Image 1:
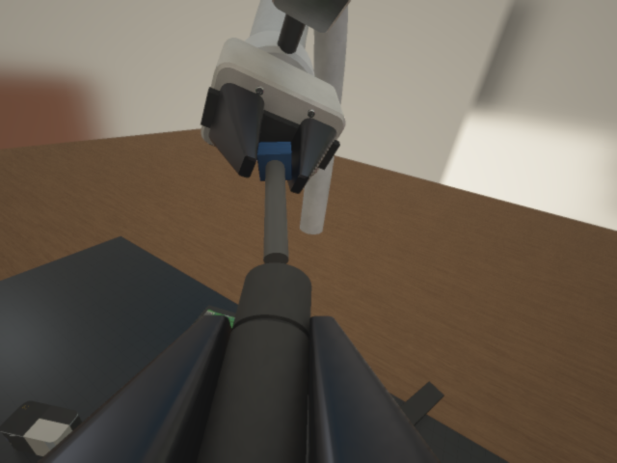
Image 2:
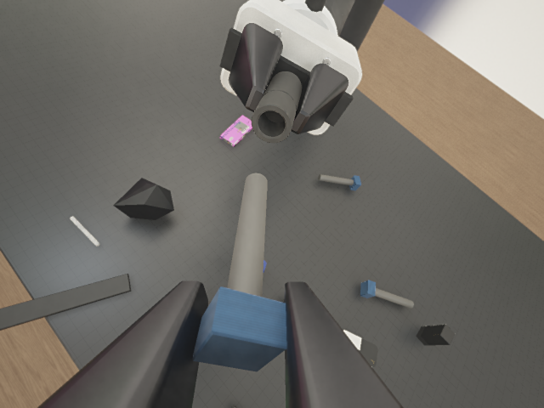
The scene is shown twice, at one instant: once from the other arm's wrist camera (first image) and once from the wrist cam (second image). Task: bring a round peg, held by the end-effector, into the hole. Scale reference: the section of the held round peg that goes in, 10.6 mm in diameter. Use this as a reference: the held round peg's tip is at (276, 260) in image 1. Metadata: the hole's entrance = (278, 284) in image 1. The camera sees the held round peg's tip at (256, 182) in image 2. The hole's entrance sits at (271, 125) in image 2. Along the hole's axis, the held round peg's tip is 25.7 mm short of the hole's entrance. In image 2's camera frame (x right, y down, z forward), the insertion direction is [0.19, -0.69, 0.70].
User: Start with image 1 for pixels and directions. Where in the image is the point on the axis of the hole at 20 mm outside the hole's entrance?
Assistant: (284, 241)

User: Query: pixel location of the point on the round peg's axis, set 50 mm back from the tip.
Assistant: (275, 182)

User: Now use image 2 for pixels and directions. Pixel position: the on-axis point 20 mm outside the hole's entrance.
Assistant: (262, 146)

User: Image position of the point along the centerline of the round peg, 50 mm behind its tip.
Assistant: (246, 271)

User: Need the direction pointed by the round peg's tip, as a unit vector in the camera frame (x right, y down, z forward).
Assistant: [0.01, -0.64, 0.77]

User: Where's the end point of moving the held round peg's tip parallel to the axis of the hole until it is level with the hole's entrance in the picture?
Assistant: (267, 152)

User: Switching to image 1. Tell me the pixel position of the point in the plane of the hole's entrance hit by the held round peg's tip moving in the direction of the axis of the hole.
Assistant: (267, 313)

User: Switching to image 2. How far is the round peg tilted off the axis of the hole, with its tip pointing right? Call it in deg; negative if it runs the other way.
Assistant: -8

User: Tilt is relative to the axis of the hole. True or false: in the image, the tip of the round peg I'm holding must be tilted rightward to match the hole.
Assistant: True

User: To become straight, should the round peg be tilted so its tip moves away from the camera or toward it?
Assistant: It should be tilted so its tip moves toward the camera.

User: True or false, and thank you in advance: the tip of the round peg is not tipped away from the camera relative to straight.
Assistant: False

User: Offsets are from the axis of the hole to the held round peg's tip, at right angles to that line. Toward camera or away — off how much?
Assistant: 16.4 mm away from the camera.

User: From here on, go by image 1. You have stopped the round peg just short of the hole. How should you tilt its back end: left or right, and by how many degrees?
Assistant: Right, 8°
